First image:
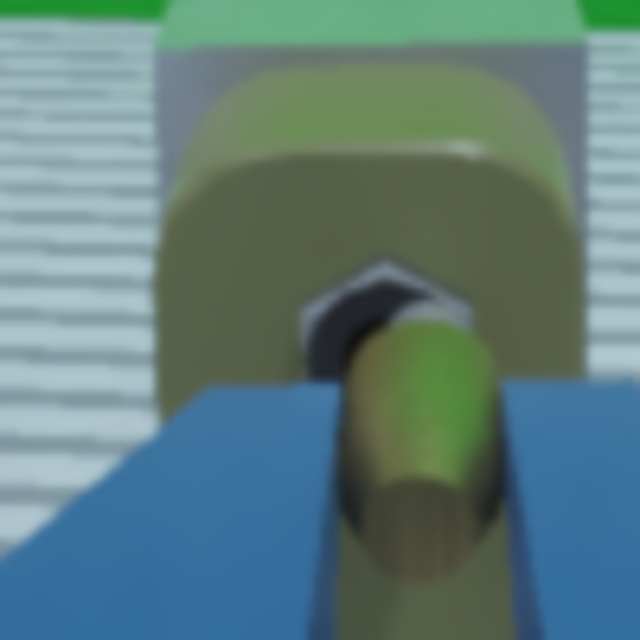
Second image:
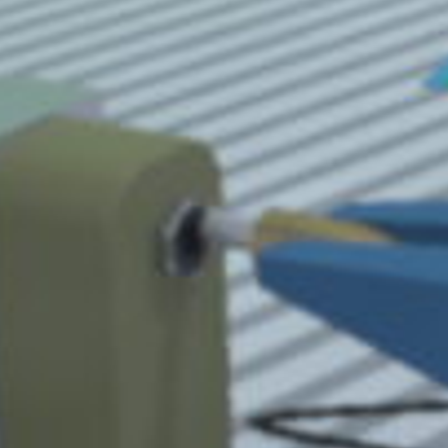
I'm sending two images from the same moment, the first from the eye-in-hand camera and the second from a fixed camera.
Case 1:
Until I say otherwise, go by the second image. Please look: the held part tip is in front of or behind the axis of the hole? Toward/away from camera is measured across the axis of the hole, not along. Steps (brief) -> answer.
The second image: leading end at (208, 225), hole at (192, 240)
The first image: leading end at (426, 337), hole at (387, 359)
Let g be the gap along the axis, d the offset away from the second image's camera, and s the offset downward in the second image
s ≈ -2.8 mm
In the second image it looks 1.9 mm out along the axis: 0.83 g + 0.55 d = 1.9
In the first image it looks 2.6 mm across the axis (right is positive): 0.92 d - 0.39 s = 2.6
Solving: g = 1.2 mm, d = 1.6 mm
Final answer: behind

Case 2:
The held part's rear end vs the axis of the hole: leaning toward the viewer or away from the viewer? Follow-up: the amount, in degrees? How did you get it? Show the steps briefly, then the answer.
If it were straight, the held part would be seen about 57° from end-on
It's seen about 56° from end-on
Its rear end leans 57 - 56 = 1° toward the viewer, so its leading end points away from the viewer
Final answer: toward, 1 degree

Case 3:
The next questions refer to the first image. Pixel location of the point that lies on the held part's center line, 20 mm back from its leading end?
(422, 443)

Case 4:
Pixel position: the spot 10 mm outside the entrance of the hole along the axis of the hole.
(386, 410)

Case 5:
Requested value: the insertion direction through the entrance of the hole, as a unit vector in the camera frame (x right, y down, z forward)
[-0.04, -0.20, 0.98]

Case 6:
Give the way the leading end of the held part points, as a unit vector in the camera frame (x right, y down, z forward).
[-0.02, -0.20, 0.98]

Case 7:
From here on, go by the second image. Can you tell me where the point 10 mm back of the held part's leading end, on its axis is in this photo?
(262, 236)

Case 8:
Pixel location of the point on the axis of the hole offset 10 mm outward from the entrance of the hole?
(247, 252)

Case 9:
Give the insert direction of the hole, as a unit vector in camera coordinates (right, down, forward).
[-0.83, -0.17, 0.54]

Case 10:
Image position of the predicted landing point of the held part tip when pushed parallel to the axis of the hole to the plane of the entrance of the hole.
(201, 223)

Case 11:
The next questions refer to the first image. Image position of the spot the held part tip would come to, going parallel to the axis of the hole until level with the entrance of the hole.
(426, 332)
